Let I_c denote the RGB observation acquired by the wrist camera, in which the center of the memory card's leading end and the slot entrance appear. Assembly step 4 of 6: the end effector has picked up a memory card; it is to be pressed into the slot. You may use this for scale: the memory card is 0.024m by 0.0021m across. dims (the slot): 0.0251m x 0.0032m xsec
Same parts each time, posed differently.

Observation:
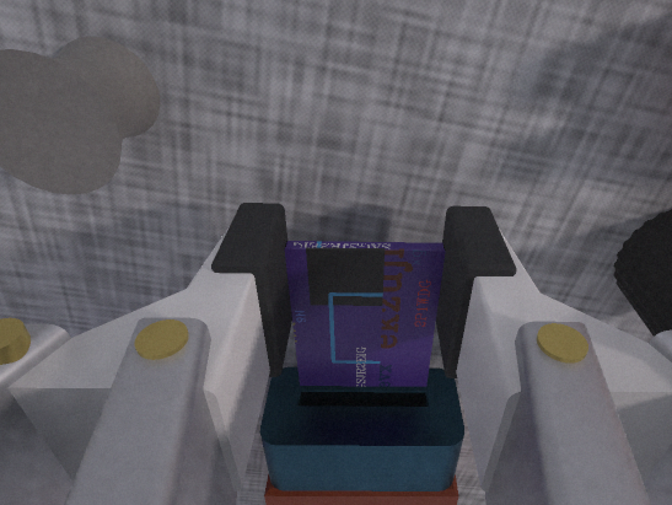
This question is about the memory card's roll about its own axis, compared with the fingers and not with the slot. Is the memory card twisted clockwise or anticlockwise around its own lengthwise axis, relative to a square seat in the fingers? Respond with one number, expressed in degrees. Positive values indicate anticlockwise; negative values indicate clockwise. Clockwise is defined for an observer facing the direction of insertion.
0
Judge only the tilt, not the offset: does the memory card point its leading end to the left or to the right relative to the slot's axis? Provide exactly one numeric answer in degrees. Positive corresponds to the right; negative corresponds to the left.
0
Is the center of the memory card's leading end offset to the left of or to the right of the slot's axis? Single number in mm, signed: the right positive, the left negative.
0.0
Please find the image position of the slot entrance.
(363, 398)
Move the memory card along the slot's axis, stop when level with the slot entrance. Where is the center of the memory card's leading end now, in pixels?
(363, 398)

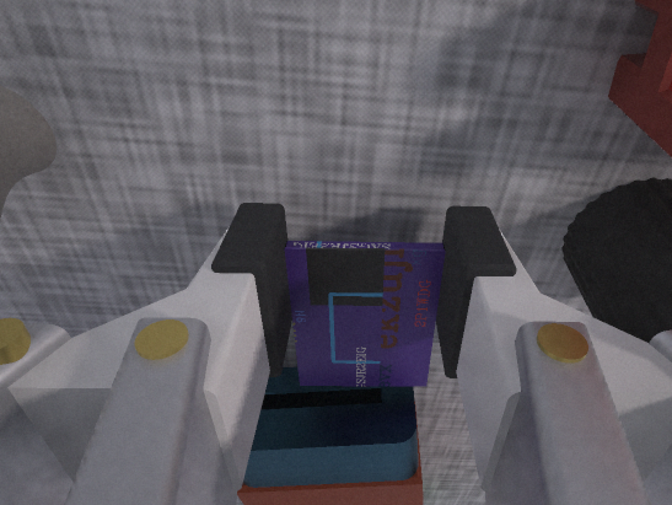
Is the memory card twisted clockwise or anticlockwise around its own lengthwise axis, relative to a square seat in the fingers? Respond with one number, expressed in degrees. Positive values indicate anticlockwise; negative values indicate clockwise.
0
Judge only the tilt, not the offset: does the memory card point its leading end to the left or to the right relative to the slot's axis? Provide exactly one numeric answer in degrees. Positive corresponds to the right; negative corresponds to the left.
-7
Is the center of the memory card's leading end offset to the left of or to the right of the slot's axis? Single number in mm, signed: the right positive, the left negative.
9.1
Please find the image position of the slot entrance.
(318, 398)
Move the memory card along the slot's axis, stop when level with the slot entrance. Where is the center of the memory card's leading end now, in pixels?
(365, 396)

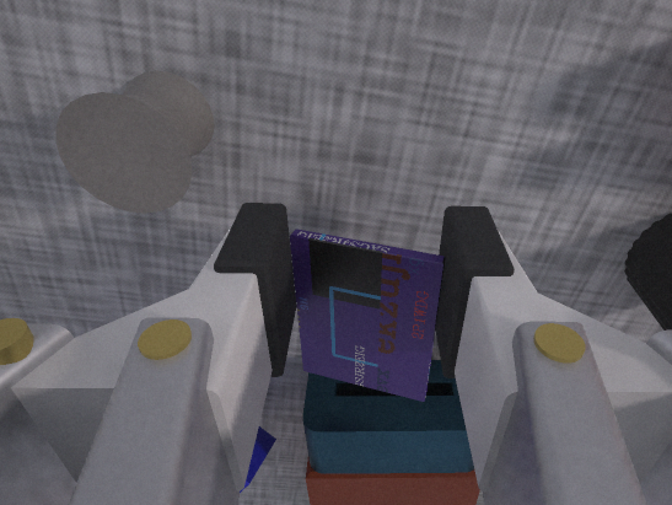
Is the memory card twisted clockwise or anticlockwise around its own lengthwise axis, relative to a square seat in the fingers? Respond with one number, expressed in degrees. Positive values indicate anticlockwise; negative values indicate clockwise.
-17
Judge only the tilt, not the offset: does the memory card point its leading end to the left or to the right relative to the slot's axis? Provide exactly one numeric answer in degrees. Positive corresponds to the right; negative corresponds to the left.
-1
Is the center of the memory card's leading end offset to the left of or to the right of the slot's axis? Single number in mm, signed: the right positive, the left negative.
-6.3
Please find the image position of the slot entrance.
(394, 388)
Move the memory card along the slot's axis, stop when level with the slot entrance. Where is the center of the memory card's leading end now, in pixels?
(364, 413)

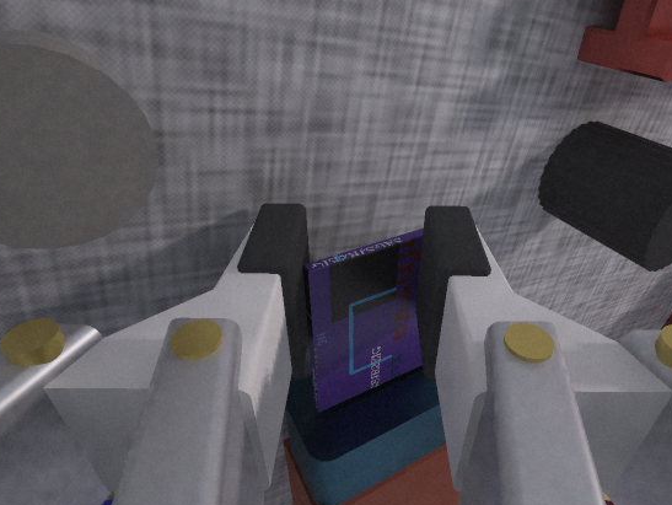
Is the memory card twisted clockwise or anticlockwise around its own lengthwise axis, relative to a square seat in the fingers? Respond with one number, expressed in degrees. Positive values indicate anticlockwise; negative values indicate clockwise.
29
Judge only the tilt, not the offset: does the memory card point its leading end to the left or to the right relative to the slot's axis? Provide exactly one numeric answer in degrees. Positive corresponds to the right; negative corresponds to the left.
0
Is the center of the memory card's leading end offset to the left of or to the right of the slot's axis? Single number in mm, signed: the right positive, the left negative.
-1.8
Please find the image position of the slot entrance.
(384, 378)
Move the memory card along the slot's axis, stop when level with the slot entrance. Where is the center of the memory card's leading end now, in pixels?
(374, 385)
